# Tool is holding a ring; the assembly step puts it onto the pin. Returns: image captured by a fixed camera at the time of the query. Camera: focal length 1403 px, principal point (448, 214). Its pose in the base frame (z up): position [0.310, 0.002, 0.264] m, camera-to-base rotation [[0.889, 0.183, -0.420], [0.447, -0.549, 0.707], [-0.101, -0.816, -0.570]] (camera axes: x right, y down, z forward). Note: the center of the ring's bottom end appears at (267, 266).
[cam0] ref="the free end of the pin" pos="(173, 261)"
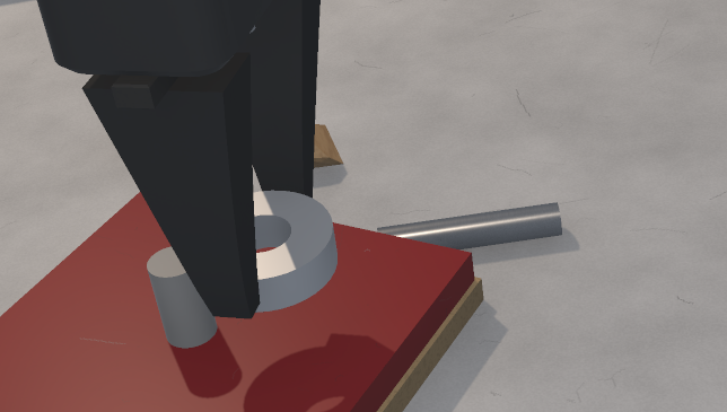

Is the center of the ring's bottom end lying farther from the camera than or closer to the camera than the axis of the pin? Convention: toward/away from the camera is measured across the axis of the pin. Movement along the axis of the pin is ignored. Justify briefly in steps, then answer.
Lower end at (267, 266), pin at (173, 261)
Gap along the axis ≈ 1.1 mm
Pushed straight on, it lands at (267, 269)
Its miss has a component of 30.2 px closer to the camera
Scale that way ≈ 2.13 px/mm
Offset = 30.2 / 2.13 = 14.2 mm
Answer: closer
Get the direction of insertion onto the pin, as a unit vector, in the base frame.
[0.00, 0.00, -1.00]
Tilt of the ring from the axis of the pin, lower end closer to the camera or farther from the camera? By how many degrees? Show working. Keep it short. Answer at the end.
If it were straight, the ring would be seen about 54° from end-on
It's seen about 52° from end-on
Its top leans 54 - 52 = 2° closer to the camera, so its lower end points farther from the camera
Answer: farther, 2 degrees
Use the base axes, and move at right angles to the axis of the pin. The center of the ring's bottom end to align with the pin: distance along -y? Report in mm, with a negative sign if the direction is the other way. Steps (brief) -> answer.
Move right ≈ -24.0 mm, along [0.74, 0.67, 0.00]
Move farther from the camera ≈ 14.2 mm, along [-0.67, 0.74, 0.00]
y: -24.0 × 0.67 + 14.2 × 0.74 = -5.6 mm
Answer: 5.6
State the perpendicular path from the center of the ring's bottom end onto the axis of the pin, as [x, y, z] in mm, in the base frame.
[-27.3, -5.7, 0.0]
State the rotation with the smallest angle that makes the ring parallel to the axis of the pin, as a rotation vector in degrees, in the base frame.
[-1, -3, 0]
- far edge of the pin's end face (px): (170, 246)
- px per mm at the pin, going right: 3.7
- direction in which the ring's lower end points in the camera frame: [0.07, 0.79, 0.60]
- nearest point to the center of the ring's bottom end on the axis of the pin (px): (172, 258)
